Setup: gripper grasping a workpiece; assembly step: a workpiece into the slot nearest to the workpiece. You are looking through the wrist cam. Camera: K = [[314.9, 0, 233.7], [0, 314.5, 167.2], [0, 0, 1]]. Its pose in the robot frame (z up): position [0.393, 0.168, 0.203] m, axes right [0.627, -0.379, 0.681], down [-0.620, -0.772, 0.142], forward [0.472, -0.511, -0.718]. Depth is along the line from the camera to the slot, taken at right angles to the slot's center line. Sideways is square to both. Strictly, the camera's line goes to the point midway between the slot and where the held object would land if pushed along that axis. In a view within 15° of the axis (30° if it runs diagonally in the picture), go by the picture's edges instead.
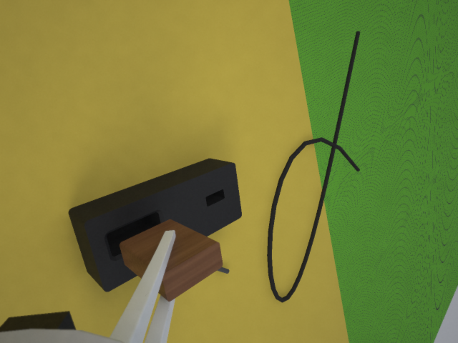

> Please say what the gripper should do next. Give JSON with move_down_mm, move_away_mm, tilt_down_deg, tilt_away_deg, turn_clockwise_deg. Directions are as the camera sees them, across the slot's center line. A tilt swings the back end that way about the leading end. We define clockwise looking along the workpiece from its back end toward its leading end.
{"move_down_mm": 0.2, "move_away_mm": 0.1, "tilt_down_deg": 0, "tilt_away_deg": 0, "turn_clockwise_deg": 0}

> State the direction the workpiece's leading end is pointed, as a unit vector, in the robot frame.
[0.00, 0.00, -1.00]

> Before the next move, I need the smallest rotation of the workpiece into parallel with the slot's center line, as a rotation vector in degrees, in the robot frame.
[0, 0, 0]

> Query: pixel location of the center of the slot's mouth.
(137, 234)

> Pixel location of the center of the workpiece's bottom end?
(149, 241)

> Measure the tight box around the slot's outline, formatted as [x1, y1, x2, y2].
[107, 211, 164, 258]

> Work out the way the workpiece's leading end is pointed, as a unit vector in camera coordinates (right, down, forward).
[-0.68, -0.14, 0.72]

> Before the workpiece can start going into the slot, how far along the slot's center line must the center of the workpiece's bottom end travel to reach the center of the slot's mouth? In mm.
14.7 mm

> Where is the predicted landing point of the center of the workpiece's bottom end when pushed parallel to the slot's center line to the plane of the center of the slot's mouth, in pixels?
(137, 234)

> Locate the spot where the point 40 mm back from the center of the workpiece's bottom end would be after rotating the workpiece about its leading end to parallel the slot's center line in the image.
(189, 266)
